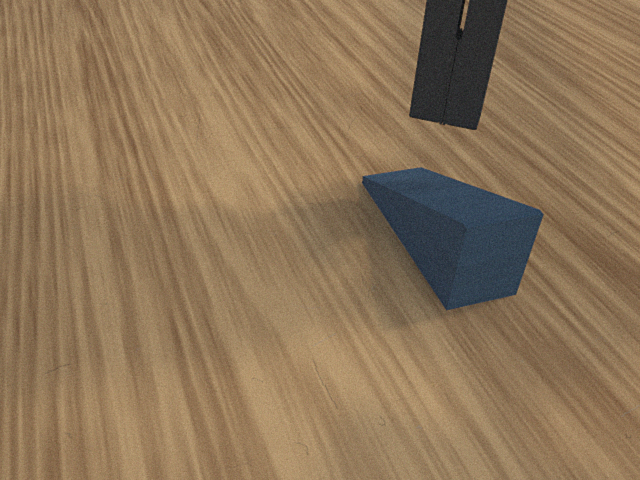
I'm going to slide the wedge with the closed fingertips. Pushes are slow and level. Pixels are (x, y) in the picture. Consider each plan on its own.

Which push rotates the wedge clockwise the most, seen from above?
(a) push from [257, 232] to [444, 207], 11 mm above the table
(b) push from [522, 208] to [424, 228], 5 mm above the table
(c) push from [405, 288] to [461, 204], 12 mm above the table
(a)

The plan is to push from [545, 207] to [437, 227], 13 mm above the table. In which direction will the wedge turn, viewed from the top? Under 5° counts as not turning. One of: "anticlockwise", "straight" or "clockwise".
clockwise

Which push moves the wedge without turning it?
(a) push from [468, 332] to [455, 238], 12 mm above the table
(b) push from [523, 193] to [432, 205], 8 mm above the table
(a)

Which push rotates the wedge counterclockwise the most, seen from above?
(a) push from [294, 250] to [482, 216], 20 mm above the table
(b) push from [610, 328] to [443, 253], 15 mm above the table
(a)

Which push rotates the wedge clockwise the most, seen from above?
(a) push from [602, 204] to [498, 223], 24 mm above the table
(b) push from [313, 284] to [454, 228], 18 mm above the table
(a)
